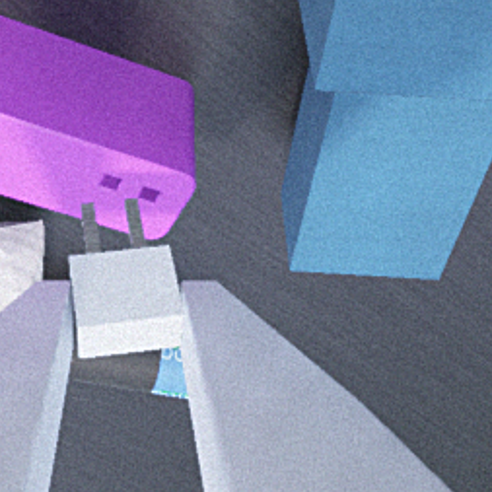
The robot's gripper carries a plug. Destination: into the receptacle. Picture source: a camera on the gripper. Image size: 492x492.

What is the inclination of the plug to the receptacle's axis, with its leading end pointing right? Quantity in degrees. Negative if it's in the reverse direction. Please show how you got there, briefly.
Leading end at [109, 204]
20 mm back along its center line: [124, 295]
If it were straight, that would be at [101, 291]
The difference has a component of 22.6 px right
At about 5.99 px/mm, that's 22.6 / 5.99 = 3.8 mm
Its back end leans asin(3.8 / 20) = 11° that way, so its leading end points left
So: -11
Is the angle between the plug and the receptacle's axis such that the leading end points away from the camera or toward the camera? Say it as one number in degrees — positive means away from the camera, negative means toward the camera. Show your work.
If it were straight, the plug would be seen about 46° from end-on
It's seen about 50° from end-on
Its back end leans 50 - 46 = 4° away from the camera, so its leading end points toward the camera
So: -4
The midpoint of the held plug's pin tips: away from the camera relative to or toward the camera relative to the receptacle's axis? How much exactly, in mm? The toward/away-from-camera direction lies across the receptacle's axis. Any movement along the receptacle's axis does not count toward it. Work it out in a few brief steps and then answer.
Leading end at [109, 204], receptacle at [130, 190]
Gap along the axis ≈ 7.1 mm
Pushed straight in, it lands at [111, 177]
Its miss has a component of 11.0 px toward the camera
Scale that way ≈ 3.75 px/mm
Offset = 11.0 / 3.75 = 2.9 mm
So: 2.9 mm toward
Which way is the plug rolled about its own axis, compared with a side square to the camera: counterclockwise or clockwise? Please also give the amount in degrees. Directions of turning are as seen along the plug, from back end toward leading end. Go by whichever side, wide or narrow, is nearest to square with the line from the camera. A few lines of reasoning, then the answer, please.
Across its leading end, its midline runs from [80, 207] to [137, 201]
Square to the camera, that would run from [81, 209] to [137, 200]
So it's rolled about 5° clockwise
So: 5 degrees clockwise
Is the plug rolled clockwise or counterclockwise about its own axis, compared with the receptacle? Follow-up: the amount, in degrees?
22 degrees counterclockwise
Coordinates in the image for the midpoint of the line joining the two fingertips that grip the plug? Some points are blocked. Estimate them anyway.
[126, 313]
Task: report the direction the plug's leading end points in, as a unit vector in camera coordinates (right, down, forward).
[-0.14, -0.72, 0.68]
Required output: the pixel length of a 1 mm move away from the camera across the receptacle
3.7
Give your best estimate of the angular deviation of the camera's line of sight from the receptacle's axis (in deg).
45
